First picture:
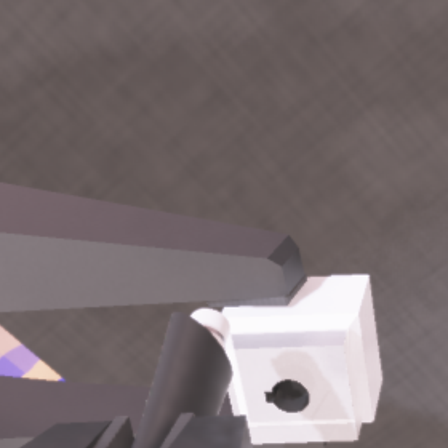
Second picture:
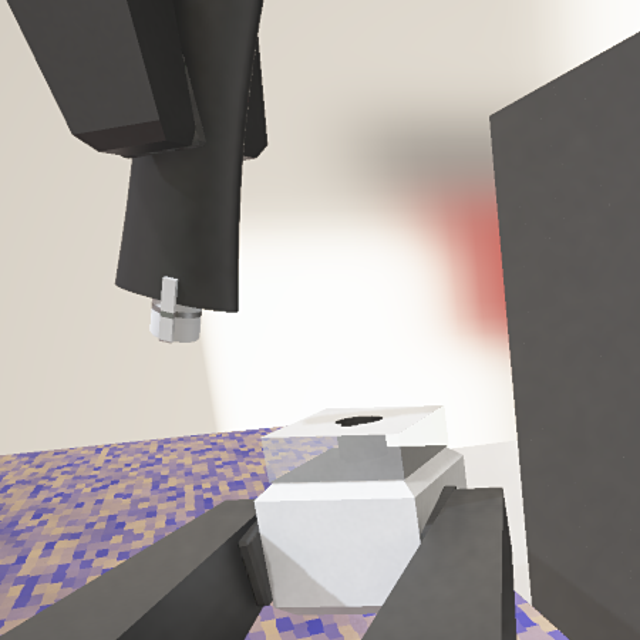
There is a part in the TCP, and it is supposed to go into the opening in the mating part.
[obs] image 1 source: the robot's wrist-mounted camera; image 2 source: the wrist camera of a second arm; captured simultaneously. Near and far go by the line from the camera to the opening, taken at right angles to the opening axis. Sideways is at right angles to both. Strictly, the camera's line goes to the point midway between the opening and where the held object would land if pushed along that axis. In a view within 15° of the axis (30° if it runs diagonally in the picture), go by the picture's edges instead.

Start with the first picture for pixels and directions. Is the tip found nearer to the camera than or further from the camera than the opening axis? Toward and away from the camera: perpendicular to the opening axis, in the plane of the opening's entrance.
Nearer
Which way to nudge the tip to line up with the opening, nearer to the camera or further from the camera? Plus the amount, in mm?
Further, 14.2 mm
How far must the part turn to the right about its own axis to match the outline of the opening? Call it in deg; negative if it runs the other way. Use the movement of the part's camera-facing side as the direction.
+12
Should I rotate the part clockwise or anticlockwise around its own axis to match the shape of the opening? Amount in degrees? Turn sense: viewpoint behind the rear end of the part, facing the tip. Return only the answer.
Clockwise, 12 degrees
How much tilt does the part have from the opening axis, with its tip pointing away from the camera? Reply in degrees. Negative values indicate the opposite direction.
-18
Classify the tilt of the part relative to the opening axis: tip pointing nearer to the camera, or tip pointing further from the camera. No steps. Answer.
Nearer
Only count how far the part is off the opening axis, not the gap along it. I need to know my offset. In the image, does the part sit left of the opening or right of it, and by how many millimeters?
Left of it, 14.3 mm
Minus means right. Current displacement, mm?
14.3 mm
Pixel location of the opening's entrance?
(290, 396)
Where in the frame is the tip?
(211, 322)
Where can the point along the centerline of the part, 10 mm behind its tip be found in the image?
(192, 377)
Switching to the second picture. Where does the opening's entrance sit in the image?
(359, 420)
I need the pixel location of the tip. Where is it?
(175, 335)
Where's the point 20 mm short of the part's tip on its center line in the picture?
(187, 170)
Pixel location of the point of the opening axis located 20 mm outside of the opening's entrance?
(336, 264)
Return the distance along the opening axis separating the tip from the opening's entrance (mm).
12.4 mm
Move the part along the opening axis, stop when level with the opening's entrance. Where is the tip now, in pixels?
(194, 432)
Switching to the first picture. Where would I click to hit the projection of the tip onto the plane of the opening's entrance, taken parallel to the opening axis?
(231, 283)
